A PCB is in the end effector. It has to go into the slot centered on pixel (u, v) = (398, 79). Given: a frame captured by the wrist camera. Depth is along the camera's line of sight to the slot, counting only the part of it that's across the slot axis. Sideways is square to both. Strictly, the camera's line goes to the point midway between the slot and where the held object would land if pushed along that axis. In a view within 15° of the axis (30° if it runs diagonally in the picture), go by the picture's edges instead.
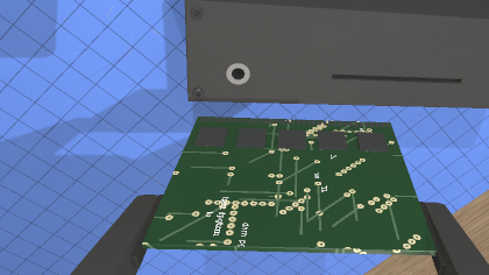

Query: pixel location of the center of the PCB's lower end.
(294, 120)
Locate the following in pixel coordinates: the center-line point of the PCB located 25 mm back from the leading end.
(293, 157)
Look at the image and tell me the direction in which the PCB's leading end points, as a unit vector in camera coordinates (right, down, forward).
[-0.01, -0.47, 0.88]
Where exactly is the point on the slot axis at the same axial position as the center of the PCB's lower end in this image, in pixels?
(447, 147)
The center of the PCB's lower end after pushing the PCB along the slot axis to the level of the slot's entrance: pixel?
(279, 54)
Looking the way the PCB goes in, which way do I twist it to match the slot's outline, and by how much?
Clockwise, 3.6°
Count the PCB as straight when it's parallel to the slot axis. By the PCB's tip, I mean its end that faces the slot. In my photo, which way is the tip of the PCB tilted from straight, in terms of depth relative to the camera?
Away from the camera
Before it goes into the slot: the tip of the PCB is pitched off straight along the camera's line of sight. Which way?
Away from the lens
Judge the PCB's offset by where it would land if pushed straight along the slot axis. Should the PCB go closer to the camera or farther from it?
Farther
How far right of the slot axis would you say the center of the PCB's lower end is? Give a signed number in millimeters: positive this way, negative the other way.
-49.8
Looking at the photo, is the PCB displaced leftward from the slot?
Yes
